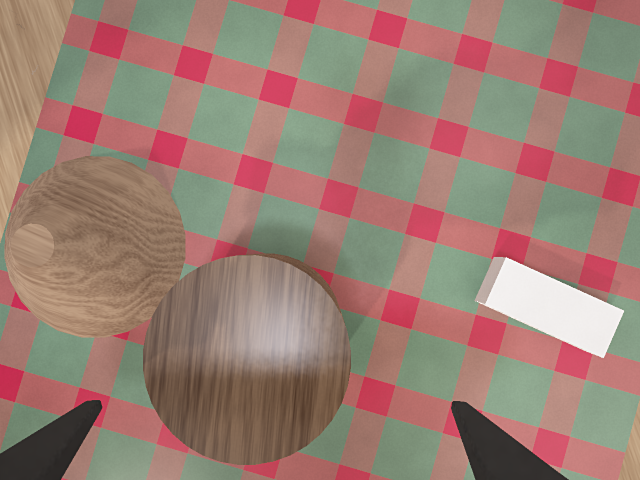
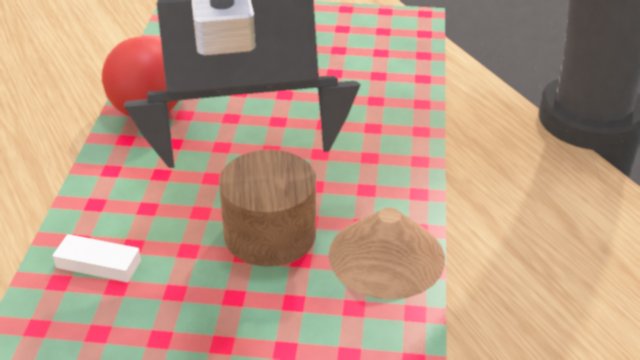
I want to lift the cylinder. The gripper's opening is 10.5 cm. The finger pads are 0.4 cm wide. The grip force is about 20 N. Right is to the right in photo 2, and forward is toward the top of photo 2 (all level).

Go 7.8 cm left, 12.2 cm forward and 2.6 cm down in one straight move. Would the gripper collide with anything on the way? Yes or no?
No
